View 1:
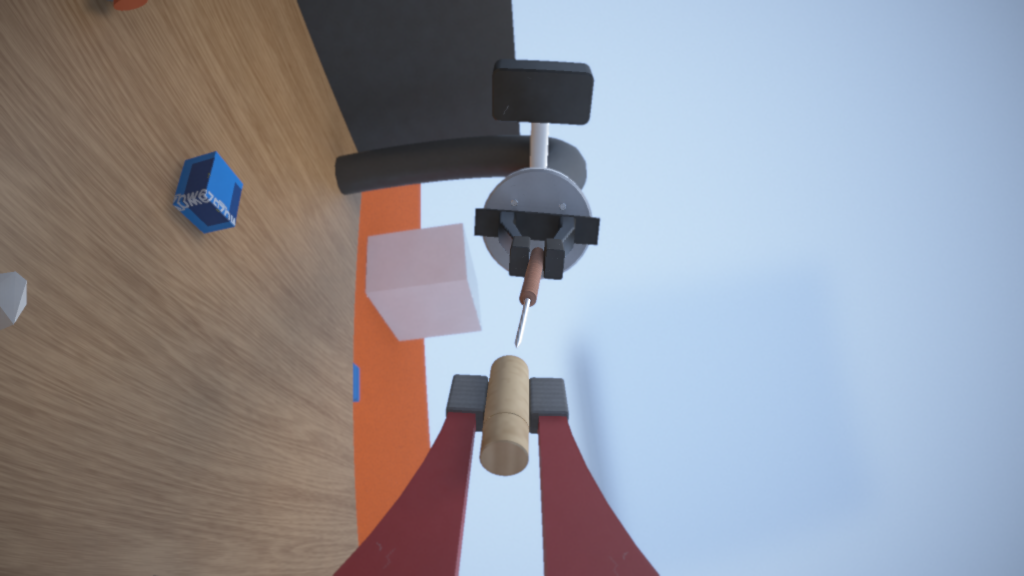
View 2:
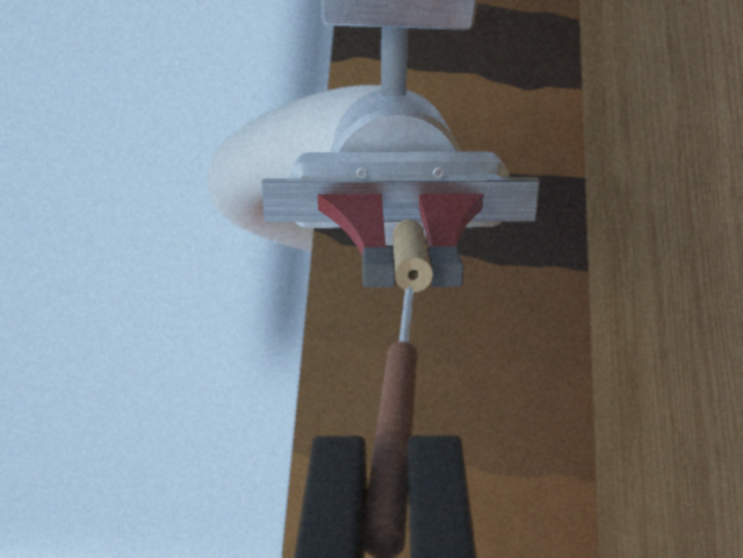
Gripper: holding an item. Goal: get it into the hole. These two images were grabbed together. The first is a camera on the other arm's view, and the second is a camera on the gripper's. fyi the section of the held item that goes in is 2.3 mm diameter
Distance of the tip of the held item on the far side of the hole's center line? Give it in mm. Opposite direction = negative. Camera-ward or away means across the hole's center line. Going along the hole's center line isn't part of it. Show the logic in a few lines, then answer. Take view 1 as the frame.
View 1: tip at (516, 348), hole at (509, 371)
View 2: tip at (409, 286), hole at (413, 275)
Let g be the gap along the axis, d the offset away from view 1's camera, and s the offset to the right in view 1
s ≈ 1.9 mm
In view 1 it looks 7.8 mm out along the axis: 0.53 g - 0.85 d + 0.01 s = 7.8
In view 2 it looks 3.2 mm out along the axis: 0.39 g + 0.91 d - 0.13 s = 3.2
Solving: g = 12.3 mm, d = -1.5 mm
So: -1.5
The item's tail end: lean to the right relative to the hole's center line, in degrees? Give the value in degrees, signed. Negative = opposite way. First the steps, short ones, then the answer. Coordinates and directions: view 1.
Tip at (516, 348)
50 mm back along its center line: (529, 290)
If it were straight, that would be at (519, 290)
The difference has a component of 10.7 px to the right
At about 2.4 px/mm, that's 10.7 / 2.4 = 4.5 mm
Its tail end leans asin(4.5 / 50) = 5° that way, so its tip points to the left
So: +5
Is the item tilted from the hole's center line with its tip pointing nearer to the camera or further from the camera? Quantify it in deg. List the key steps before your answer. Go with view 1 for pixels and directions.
Tip at (516, 348)
50 mm back along its center line: (529, 290)
If it were straight, that would be at (519, 290)
The difference has a component of 0.0 px nearer to the camera
At about 2.22 px/mm, that's 0.0 / 2.22 = 0.0 mm
Its tail end leans asin(0.0 / 50) = 0° that way
So: 0°
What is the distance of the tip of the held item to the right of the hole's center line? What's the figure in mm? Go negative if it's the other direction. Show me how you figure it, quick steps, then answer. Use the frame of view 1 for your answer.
Tip at (516, 348), hole at (509, 371)
Gap along the axis ≈ 12.3 mm
Pushed straight in, it lands at (515, 367)
Its miss has a component of 6.2 px to the right
Scale that way ≈ 3.32 px/mm
Offset = 6.2 / 3.32 = 1.9 mm
So: +1.9
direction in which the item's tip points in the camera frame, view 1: [-0.12, 0.37, -0.92]
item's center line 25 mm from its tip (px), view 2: (405, 324)
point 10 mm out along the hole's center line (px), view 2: (415, 287)
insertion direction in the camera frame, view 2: [0.01, -0.39, 0.92]
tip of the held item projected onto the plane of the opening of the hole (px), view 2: (407, 270)
